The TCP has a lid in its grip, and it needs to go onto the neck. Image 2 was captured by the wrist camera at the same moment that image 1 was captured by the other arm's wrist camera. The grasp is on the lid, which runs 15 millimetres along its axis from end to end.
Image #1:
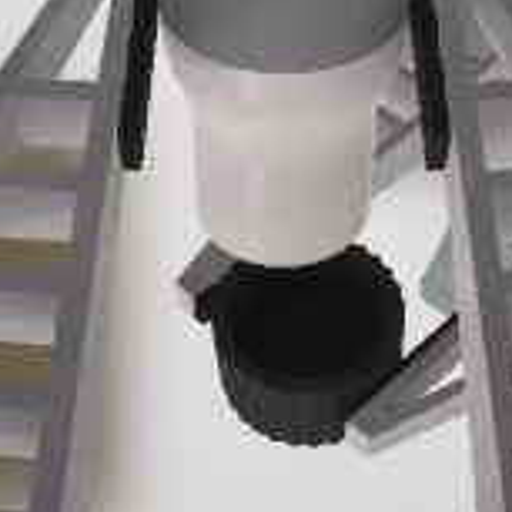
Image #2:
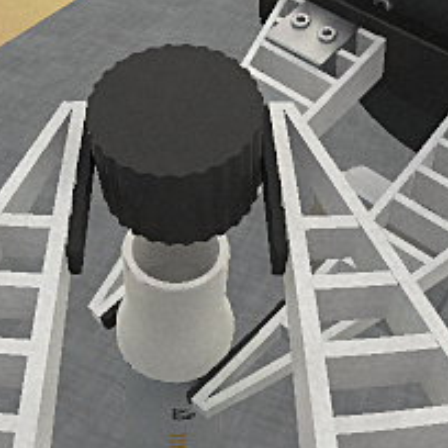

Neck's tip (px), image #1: (283, 204)
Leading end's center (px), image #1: (307, 310)
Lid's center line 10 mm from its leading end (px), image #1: (309, 350)
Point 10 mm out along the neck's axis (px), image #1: (283, 267)
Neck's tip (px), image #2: (175, 247)
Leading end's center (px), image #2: (181, 178)
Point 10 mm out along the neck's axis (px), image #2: (175, 207)
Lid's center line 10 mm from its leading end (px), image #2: (176, 131)
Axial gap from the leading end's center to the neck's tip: 19.9 mm
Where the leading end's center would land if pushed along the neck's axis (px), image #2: (179, 263)
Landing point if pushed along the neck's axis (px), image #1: (311, 191)
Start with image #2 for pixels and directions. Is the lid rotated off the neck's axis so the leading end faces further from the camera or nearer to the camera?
Further
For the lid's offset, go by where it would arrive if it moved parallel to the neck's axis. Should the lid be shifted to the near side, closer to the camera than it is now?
No
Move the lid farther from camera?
Yes
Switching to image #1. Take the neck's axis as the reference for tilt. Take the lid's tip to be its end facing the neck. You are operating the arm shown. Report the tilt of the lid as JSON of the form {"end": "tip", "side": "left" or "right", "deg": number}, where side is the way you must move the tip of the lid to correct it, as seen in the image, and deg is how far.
{"end": "tip", "side": "right", "deg": 2}
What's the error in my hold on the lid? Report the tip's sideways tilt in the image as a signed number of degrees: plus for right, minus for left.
-2°
